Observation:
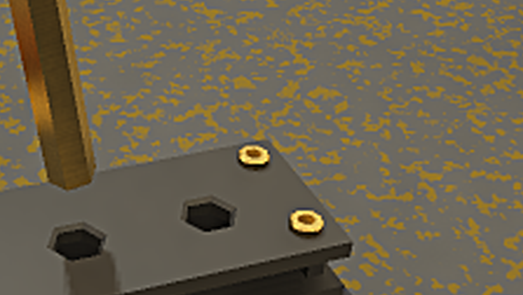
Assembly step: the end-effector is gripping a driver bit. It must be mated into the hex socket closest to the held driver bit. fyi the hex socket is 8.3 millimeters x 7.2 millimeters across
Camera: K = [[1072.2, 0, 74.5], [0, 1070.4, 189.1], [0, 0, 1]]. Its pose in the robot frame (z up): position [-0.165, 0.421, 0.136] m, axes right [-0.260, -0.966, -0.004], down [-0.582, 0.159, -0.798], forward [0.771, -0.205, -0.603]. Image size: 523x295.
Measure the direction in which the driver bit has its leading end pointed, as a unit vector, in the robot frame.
[0.00, -0.15, -0.99]
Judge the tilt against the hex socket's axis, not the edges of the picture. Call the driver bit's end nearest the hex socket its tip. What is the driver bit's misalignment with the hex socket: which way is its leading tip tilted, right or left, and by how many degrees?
Right, 9 degrees
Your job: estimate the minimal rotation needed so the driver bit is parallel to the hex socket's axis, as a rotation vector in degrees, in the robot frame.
[9, 0, 0]
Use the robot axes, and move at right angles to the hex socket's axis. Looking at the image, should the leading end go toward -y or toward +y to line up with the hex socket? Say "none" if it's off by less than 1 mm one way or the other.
none
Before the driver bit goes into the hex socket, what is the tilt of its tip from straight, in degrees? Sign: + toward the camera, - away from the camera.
-2°
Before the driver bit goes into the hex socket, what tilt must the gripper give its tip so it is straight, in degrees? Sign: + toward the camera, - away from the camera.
+2°
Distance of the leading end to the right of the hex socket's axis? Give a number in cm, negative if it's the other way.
-0.06
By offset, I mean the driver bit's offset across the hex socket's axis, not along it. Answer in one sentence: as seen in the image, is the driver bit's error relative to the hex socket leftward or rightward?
Its error is leftward.
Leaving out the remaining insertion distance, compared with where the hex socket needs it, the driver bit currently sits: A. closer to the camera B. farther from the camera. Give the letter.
B
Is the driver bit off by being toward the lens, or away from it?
Away from the lens, 2.0 mm.
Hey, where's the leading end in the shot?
(72, 176)
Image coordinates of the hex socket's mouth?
(77, 241)
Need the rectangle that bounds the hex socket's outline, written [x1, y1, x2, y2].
[52, 225, 101, 257]
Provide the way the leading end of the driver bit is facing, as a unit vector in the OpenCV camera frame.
[0.15, 0.76, 0.63]
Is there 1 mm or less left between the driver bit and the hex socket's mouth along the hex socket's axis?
no
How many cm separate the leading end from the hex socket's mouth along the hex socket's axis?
1.11 cm
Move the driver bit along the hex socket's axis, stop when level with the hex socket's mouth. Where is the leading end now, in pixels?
(73, 232)
